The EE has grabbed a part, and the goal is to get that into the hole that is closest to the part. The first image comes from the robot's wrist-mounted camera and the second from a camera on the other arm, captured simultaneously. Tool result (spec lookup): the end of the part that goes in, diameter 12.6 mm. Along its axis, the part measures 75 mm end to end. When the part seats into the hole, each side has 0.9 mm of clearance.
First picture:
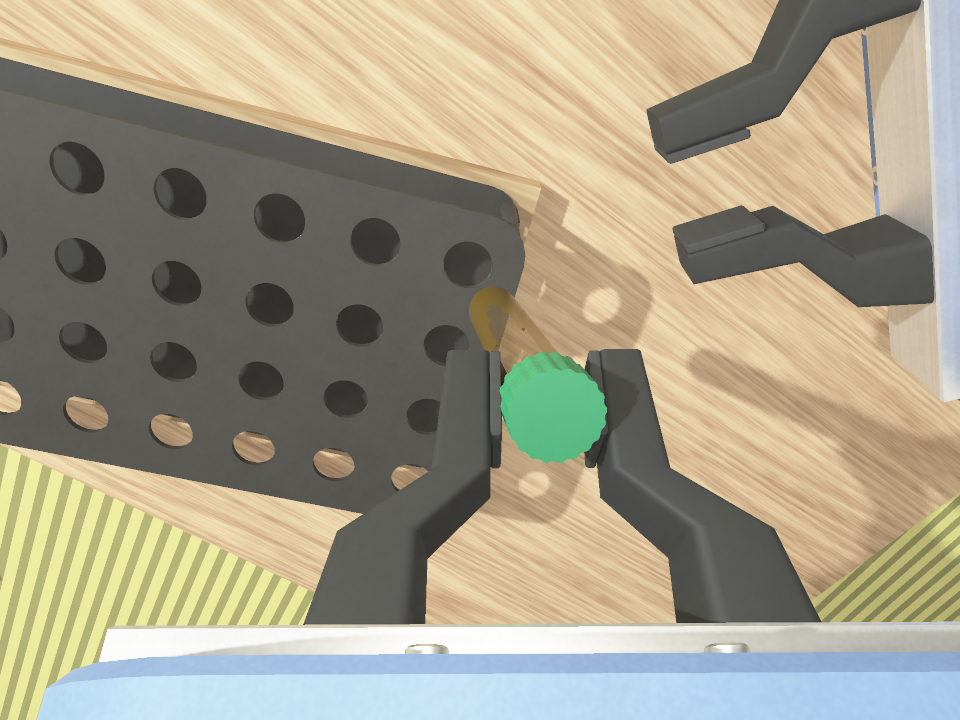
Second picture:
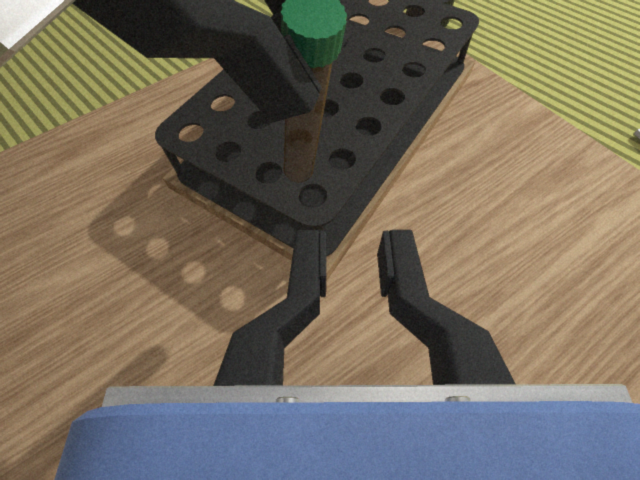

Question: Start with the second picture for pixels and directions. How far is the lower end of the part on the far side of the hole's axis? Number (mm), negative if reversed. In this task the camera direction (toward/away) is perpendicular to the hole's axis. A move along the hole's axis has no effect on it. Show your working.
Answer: The second picture: tip at (298, 170), hole at (312, 195)
The first picture: tip at (492, 309), hole at (467, 265)
Let g be the gap along the axis, d the offset away from the second picture's camera, and s the offset to the right in the second picture
s ≈ -5.2 mm
In the second picture it looks 11.2 mm out along the axis: 0.59 g + 0.81 d + 0.02 s = 11.2
In the first picture it looks 7.1 mm across the axis (right is positive): -0.87 d - 0.48 s = 7.1
Solving: g = 26.4 mm, d = -5.3 mm
Final answer: -5.3
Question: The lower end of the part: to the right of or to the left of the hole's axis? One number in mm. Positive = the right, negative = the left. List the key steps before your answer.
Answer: Tip at (298, 170), hole at (312, 195)
Gap along the axis ≈ 26.4 mm
Pushed straight in, it lands at (303, 205)
Its miss has a component of 10.6 px to the left
Scale that way ≈ 2.03 px/mm
Offset = 10.6 / 2.03 = 5.2 mm
Final answer: -5.2
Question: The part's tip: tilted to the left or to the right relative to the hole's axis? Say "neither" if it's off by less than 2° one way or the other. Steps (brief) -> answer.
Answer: Tip at (298, 170)
50 mm back along its center line: (306, 88)
If it were straight, that would be at (283, 66)
The difference has a component of 20.2 px to the right
At about 3.26 px/mm, that's 20.2 / 3.26 = 6.2 mm
Its rear end leans asin(6.2 / 50) = 7° that way, so its tip points to the left
Final answer: left
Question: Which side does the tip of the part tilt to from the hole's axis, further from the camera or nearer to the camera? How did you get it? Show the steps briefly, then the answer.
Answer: If it were straight, the part would be seen about 40° from end-on
It's seen about 29° from end-on
Its rear end leans 40 - 29 = 11° nearer to the camera, so its tip points further from the camera
Final answer: further
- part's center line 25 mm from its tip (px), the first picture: (507, 333)
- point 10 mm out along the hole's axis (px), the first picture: (467, 277)
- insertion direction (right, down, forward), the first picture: [0.00, -0.48, 0.87]
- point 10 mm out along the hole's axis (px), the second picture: (311, 182)
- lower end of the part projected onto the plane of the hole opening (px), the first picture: (491, 273)
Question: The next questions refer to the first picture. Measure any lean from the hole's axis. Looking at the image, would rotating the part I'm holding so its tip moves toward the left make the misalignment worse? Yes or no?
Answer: Yes
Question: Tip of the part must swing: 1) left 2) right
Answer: 2
